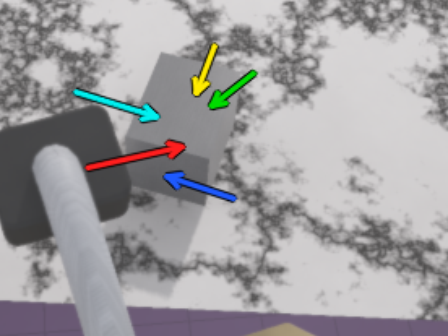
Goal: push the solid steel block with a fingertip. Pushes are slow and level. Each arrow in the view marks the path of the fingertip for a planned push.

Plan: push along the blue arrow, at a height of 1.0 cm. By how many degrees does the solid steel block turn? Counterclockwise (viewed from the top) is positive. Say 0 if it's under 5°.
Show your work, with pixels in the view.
The push goes from (233, 198) to (167, 176).
In the view, it goes mostly left.
The center of mass is at (182, 128). Projected to the push's height, it's at (182, 144).
The push's line passes below the center of mass.
Pushing left, below the center of mass, turns it clockwise.
Answer: -40
